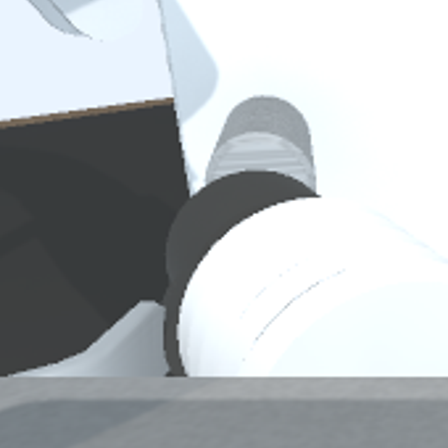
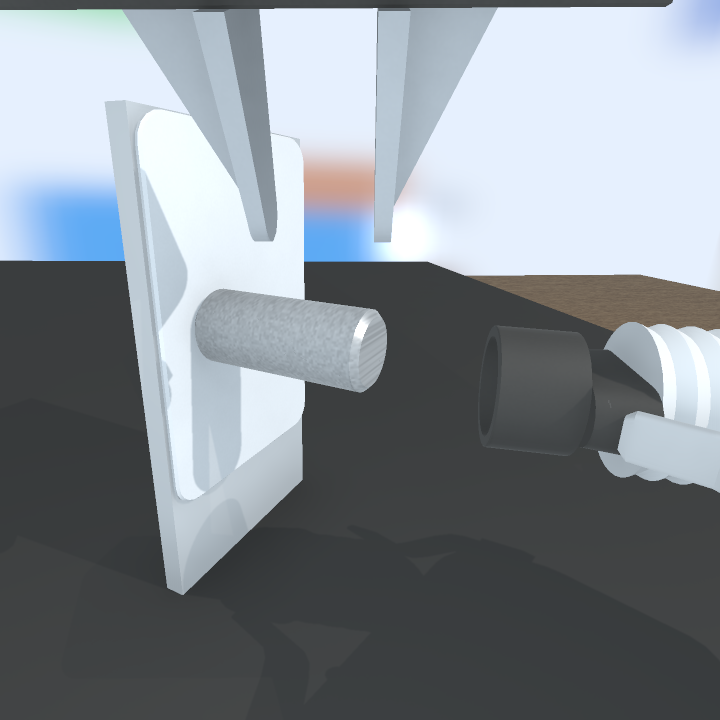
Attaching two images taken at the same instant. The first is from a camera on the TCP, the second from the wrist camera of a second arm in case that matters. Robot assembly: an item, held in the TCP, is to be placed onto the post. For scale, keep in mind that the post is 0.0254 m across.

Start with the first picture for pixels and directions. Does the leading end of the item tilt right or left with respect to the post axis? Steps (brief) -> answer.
Leading end at (256, 252)
50 mm back along its center line: (348, 361)
If it were straight, that would be at (241, 376)
The difference has a component of 105.0 px right
At about 7.3 px/mm, that's 105.0 / 7.3 = 14.4 mm
Its tail end leans asin(14.4 / 50) = 17° that way, so its leading end points left
=> left

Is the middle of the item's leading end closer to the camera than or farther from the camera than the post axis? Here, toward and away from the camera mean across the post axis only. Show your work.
The first picture: leading end at (256, 252), post at (261, 187)
The second picture: leading end at (487, 385), post at (373, 352)
Let g be the gap along the axis, d the offset away from the first picture's camera, and s the offset to the right in the first picture
s ≈ 0.5 mm
In the first picture it looks 12.7 mm out along the axis: 0.27 g + 0.96 d = 12.7
In the second picture it looks 32.3 mm out along the axis: 0.93 g + 0.04 d + 0.36 s = 32.3
Solving: g = 34.4 mm, d = 3.6 mm
=> farther

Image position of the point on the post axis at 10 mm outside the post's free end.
(260, 199)

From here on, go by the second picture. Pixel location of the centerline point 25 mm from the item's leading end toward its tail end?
(583, 394)

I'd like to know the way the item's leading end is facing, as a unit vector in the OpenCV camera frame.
[-0.99, -0.09, 0.11]

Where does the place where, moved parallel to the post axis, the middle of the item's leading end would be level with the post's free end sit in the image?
(372, 364)

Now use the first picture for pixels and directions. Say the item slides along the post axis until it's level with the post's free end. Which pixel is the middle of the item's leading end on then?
(261, 203)

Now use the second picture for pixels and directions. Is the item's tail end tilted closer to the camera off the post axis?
no
